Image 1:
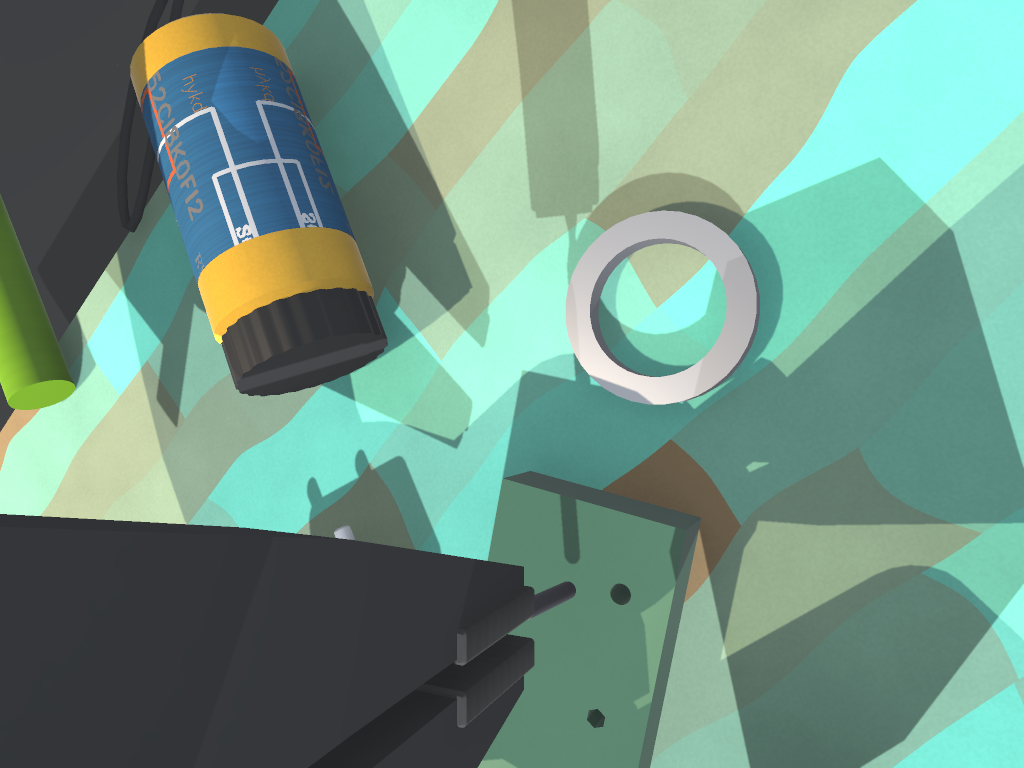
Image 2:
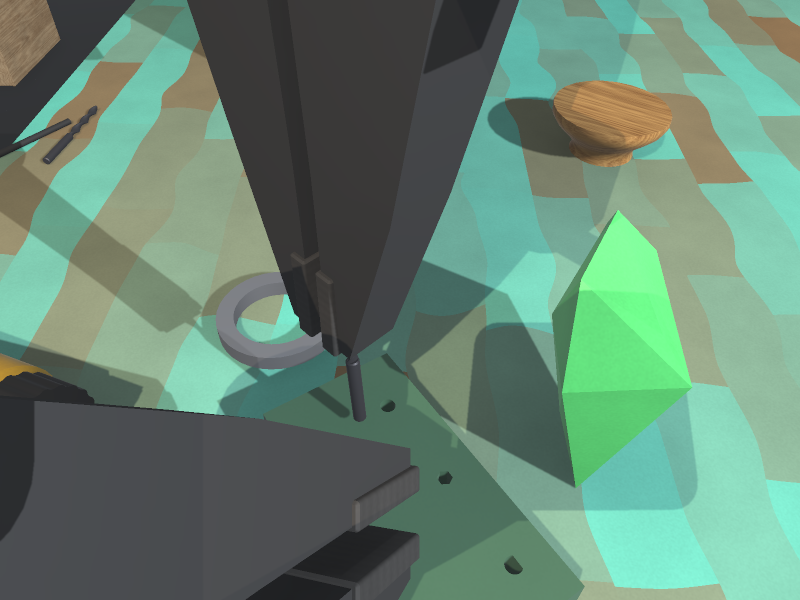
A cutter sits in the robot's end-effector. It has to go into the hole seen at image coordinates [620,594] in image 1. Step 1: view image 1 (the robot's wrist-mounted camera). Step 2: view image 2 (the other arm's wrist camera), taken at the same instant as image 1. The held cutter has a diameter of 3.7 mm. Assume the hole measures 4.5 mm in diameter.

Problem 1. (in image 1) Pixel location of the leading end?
[568, 589]

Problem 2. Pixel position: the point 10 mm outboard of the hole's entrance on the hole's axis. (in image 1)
[605, 607]

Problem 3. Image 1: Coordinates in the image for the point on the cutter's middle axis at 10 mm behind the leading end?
[550, 597]

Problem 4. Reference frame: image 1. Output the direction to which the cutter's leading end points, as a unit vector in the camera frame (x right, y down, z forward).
[0.42, 0.09, 0.90]

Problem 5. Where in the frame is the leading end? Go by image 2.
[359, 417]

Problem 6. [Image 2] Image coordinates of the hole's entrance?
[387, 405]

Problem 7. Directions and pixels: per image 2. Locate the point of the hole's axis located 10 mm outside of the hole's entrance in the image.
[388, 384]

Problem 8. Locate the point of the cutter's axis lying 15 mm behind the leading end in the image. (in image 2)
[355, 381]

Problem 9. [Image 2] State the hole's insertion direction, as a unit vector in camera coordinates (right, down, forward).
[-0.02, 0.71, 0.70]

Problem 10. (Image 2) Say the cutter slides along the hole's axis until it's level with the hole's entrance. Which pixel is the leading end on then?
[360, 425]

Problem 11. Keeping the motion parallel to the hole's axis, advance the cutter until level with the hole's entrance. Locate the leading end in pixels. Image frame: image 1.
[574, 585]

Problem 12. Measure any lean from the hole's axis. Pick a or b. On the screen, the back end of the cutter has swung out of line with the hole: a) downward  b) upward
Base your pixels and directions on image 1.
b

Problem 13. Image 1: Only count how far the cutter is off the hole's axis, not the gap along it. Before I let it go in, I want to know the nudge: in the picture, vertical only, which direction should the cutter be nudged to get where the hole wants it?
Down

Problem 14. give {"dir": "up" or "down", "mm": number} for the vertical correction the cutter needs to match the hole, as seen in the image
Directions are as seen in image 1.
{"dir": "down", "mm": 0.6}

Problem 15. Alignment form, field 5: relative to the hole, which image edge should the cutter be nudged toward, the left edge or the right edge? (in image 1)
Right edge

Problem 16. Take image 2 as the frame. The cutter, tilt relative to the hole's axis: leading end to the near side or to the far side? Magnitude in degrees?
3.9° to the near side

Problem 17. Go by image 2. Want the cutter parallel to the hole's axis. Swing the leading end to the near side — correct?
no
